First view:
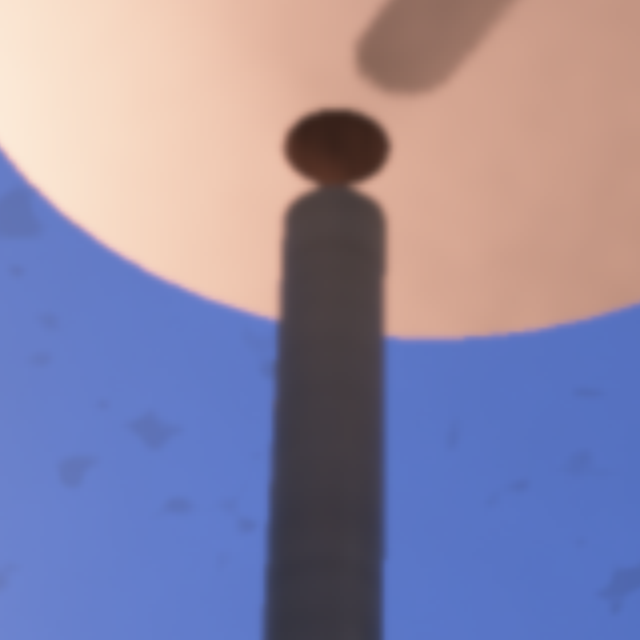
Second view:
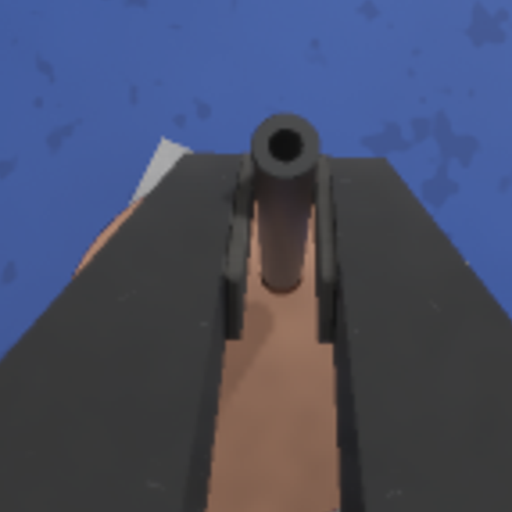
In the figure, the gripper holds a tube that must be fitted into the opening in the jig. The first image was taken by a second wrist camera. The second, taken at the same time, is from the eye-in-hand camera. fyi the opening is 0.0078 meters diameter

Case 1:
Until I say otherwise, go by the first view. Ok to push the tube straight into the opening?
Yes. It's lined up and straight, so slide it straight in.
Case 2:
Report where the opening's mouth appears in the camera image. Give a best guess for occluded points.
(336, 148)
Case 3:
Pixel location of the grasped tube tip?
(334, 222)
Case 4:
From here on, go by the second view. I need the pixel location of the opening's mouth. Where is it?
(281, 274)
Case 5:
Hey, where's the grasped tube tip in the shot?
(281, 268)
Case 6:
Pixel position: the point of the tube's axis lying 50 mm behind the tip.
(284, 194)
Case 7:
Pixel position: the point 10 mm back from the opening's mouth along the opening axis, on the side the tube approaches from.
(281, 264)
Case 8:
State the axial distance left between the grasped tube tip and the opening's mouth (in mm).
7.6 mm
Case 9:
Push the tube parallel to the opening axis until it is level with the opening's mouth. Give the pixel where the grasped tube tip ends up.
(281, 275)
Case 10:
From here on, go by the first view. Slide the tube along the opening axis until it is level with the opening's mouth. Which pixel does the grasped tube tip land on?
(336, 146)
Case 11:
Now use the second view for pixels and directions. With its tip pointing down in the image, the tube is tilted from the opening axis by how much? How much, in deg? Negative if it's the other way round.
0
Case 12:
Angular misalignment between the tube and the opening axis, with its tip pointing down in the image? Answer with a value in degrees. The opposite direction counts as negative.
0
